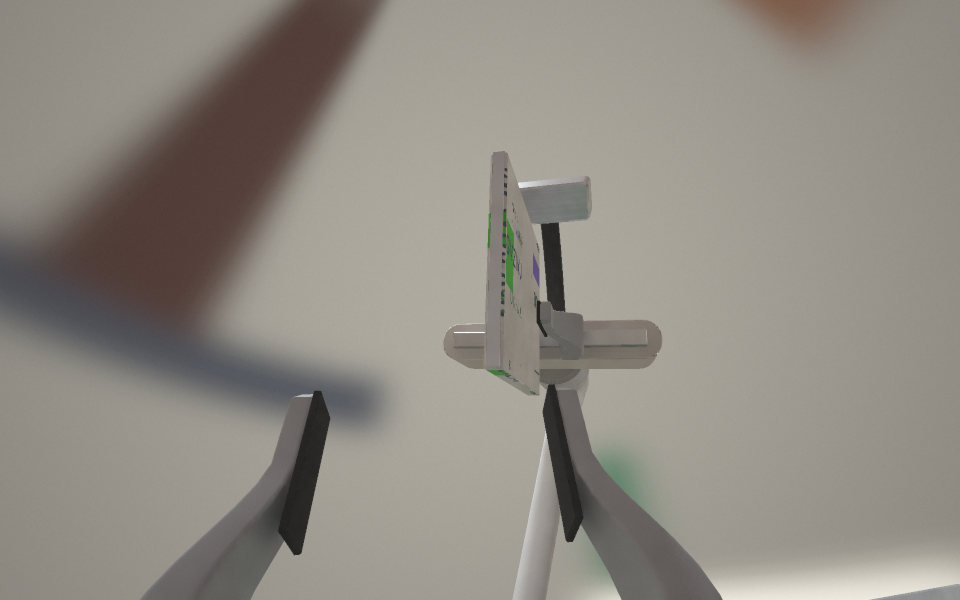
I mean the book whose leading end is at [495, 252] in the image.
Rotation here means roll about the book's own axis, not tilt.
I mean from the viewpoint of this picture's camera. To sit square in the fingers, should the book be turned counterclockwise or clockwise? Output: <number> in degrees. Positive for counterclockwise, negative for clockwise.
0
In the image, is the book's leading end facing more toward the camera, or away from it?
Toward
